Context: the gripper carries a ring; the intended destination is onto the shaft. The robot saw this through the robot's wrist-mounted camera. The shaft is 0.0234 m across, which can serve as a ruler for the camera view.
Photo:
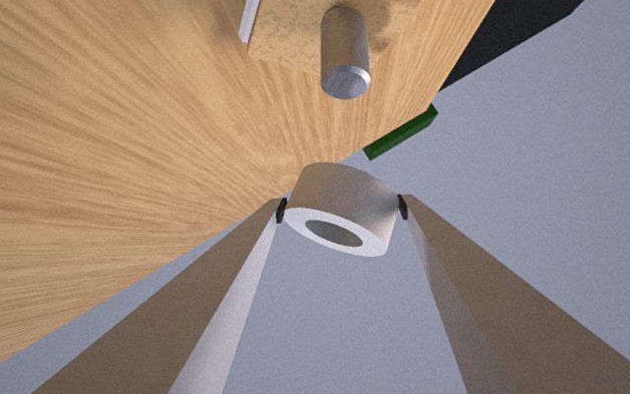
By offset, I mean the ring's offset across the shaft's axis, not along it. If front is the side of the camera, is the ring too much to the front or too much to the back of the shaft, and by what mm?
Too much to the back, 8 mm.
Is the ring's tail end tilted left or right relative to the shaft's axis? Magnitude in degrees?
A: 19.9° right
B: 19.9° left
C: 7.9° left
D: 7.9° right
B
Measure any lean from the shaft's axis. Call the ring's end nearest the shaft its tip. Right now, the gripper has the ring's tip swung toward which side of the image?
Right
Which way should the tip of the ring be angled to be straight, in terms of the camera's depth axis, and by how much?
Toward the camera, 1.7°
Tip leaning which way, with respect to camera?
Away from the camera.
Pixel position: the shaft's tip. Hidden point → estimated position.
(345, 86)
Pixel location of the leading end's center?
(349, 190)
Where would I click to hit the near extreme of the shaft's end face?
(345, 72)
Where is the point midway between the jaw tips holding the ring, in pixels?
(341, 200)
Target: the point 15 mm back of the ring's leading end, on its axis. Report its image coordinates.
(337, 222)
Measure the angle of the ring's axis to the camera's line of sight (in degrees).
66.2°
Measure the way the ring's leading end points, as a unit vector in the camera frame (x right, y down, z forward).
[0.32, -0.83, 0.45]
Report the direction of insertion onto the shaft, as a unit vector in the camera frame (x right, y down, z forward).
[-0.02, -0.89, 0.46]
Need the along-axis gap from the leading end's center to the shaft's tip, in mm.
49 mm
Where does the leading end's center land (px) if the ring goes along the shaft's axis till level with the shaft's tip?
(346, 97)
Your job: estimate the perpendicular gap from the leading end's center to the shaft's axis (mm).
8 mm
